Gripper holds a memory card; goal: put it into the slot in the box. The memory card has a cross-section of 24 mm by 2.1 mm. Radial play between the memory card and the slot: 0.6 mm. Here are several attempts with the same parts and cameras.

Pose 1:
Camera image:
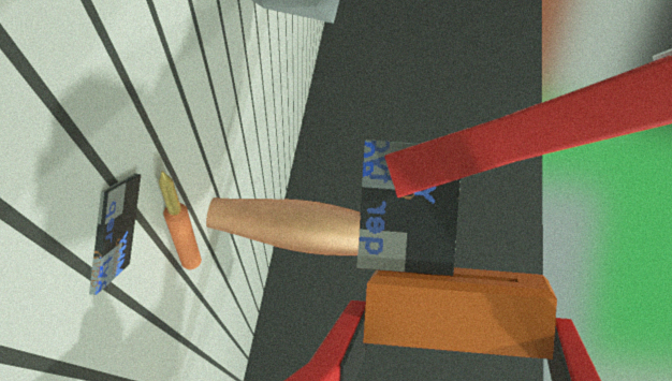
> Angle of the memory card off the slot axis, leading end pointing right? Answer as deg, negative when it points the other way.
0.0
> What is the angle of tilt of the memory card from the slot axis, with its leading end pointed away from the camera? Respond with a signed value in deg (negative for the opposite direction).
0.0
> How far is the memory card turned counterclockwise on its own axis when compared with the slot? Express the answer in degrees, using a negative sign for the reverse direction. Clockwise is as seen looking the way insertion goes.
0.0
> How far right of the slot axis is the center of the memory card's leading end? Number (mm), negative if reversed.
-15.4
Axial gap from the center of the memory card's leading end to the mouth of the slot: 0.2 mm

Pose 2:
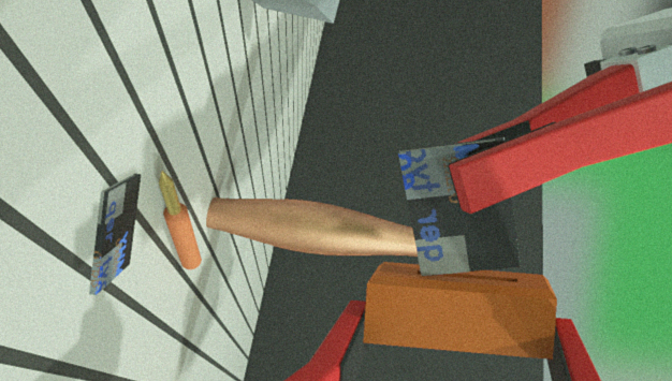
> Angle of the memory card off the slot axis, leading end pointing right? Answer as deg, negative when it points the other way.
11.6
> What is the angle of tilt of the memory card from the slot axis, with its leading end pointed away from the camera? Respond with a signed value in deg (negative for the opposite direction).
15.7
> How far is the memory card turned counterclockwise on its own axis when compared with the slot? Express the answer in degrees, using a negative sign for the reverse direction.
-2.1
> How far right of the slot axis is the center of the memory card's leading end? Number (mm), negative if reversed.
0.7
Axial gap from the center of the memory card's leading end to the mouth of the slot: 2.7 mm

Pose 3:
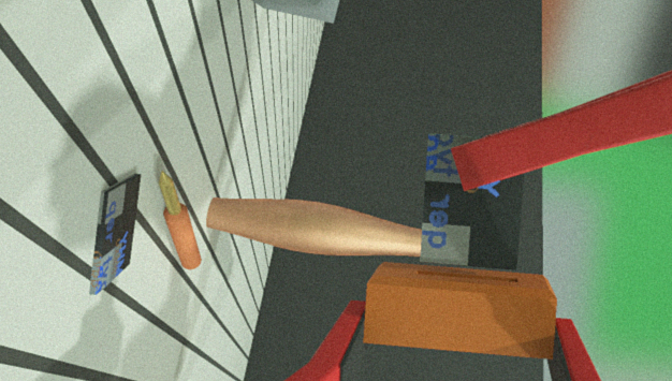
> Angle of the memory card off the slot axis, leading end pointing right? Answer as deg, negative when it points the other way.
0.0
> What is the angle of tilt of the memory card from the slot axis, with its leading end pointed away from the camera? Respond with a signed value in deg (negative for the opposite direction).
0.0
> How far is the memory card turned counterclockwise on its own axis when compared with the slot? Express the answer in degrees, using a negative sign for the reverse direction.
0.0
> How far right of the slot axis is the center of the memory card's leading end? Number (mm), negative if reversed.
0.0
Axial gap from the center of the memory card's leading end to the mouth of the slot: 2.8 mm

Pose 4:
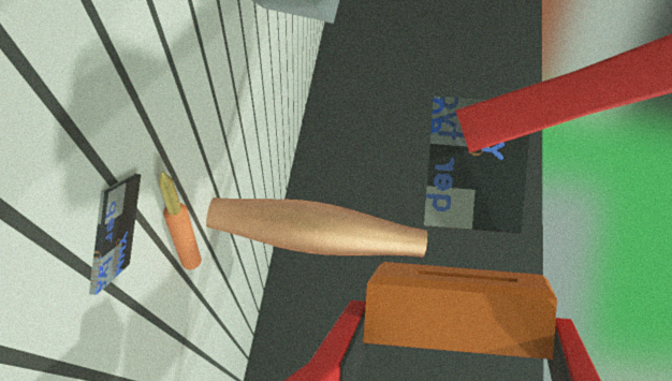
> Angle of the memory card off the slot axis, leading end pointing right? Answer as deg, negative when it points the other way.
-0.3
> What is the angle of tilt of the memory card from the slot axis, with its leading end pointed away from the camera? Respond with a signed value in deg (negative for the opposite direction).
0.1
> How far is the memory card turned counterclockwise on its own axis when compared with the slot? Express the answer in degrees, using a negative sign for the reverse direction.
0.0
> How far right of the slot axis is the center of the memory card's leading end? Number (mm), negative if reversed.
0.4
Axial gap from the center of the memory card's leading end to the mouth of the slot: 11.9 mm

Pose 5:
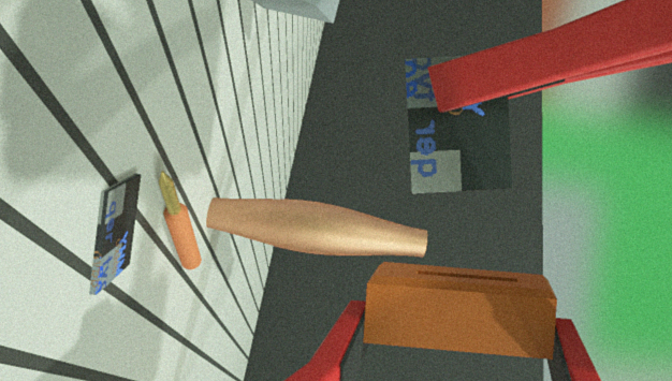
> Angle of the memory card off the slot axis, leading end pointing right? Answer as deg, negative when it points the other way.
6.9
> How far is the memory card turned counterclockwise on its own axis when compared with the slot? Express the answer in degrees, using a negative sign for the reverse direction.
4.5
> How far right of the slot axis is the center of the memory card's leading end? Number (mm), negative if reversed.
-2.8
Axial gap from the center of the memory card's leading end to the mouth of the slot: 21.7 mm

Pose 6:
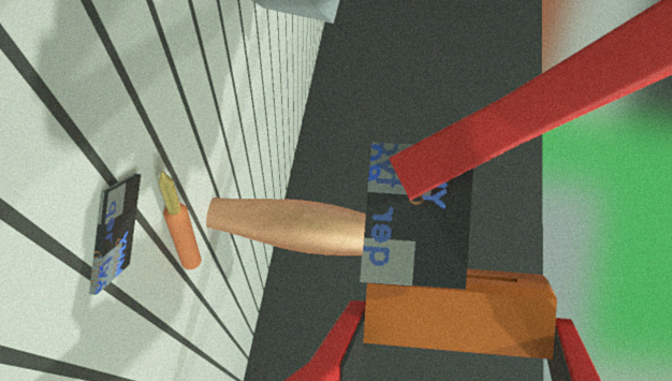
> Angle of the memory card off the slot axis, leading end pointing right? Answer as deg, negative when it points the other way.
0.1
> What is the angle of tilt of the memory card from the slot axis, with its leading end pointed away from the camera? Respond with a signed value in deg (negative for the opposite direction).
-10.0
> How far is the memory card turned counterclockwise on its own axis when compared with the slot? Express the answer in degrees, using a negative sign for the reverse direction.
0.0
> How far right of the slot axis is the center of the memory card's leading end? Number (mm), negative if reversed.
-12.7
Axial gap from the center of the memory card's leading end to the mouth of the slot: 0.4 mm
